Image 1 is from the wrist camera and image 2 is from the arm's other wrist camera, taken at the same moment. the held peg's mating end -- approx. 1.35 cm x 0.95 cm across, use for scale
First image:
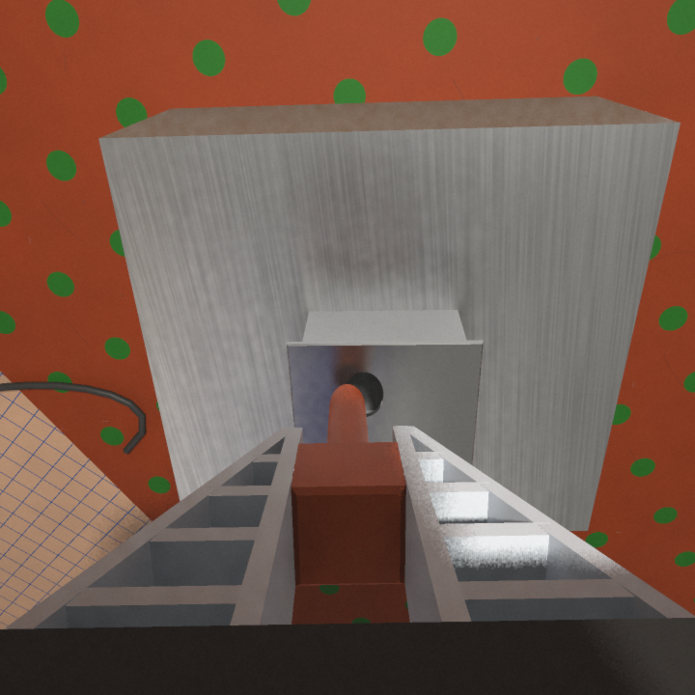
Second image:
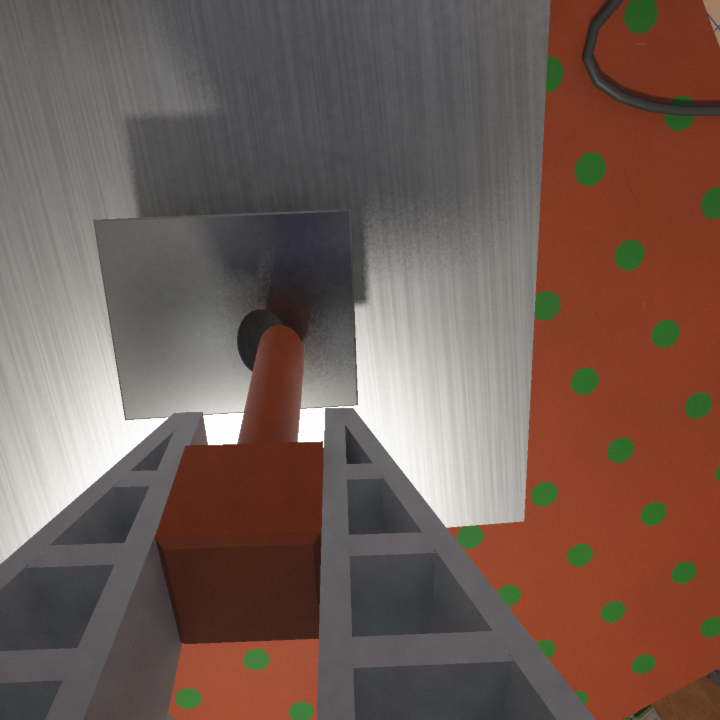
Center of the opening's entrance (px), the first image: (363, 394)
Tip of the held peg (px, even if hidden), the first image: (347, 407)
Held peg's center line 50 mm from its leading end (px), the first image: (348, 508)
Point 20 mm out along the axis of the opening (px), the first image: (362, 440)
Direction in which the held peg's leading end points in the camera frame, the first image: [-0.01, -0.27, 0.96]
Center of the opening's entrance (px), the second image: (262, 342)
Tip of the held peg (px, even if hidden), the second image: (281, 352)
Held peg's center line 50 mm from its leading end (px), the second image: (254, 535)
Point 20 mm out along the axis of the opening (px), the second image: (255, 371)
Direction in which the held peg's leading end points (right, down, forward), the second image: [-0.04, -0.50, 0.87]
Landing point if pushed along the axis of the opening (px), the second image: (282, 344)
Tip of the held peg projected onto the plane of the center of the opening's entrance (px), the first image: (348, 393)
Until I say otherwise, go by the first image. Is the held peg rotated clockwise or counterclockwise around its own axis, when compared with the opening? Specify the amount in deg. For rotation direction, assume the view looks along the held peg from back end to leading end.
Clockwise, 0.7 degrees
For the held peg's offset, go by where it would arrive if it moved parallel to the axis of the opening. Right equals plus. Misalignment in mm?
-4 mm
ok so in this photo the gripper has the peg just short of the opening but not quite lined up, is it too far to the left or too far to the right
too far to the left
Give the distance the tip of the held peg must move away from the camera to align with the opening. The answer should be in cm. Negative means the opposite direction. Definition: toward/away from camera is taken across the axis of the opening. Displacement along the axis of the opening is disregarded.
0.0
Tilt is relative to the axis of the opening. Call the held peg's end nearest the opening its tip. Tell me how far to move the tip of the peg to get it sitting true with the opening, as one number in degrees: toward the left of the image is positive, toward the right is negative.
-2.1°
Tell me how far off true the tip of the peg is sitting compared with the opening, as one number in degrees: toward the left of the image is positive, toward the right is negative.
2.1°
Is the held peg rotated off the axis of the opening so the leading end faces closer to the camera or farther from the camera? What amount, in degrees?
Farther, 13.2 degrees
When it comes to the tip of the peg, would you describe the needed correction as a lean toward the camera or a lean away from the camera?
Toward
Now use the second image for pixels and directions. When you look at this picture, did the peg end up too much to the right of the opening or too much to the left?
right
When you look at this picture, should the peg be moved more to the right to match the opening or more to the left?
left
